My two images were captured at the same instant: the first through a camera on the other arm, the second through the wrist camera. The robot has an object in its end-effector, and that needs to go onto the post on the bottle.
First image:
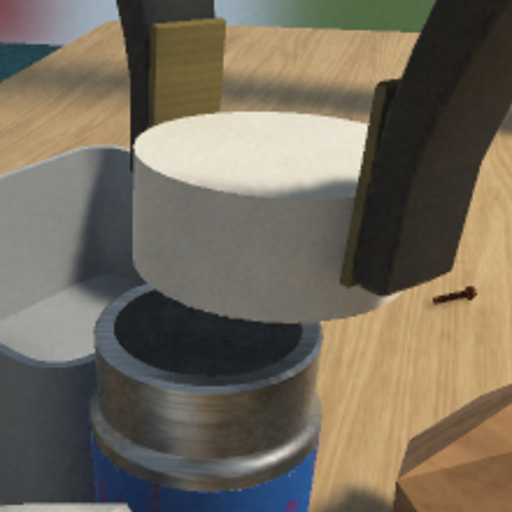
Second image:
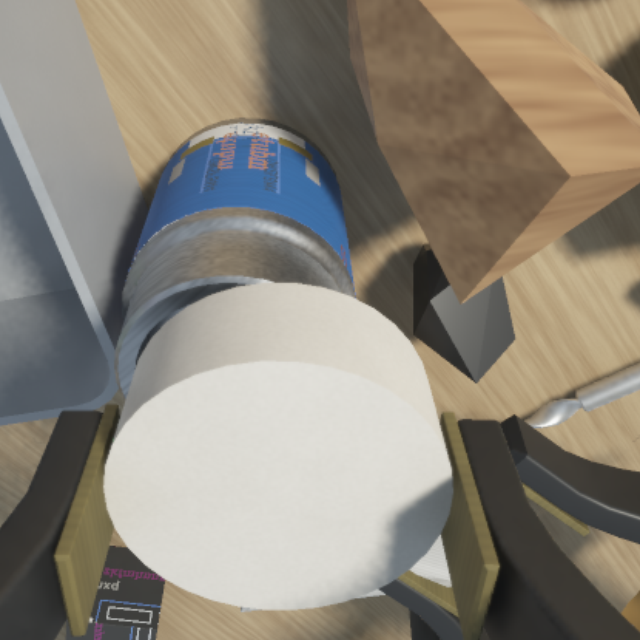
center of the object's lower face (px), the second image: (280, 409)
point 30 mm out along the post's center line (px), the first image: (212, 172)
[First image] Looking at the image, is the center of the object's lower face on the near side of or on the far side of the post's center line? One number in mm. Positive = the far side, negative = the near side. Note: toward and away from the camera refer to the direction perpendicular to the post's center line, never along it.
-2.2
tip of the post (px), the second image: (234, 378)
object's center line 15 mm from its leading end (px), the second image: (278, 476)
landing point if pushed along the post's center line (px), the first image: (261, 332)
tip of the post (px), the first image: (207, 324)
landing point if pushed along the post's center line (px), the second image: (280, 352)
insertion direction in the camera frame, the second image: [0.00, -0.55, 0.83]
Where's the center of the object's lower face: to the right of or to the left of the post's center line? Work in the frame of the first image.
right
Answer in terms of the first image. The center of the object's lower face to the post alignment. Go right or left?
left
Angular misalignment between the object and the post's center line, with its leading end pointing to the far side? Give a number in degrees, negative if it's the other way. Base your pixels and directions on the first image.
-2.4
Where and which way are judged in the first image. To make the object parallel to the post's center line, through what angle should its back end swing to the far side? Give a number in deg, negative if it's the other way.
-2.4
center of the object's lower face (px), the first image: (268, 260)
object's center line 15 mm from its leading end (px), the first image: (278, 177)
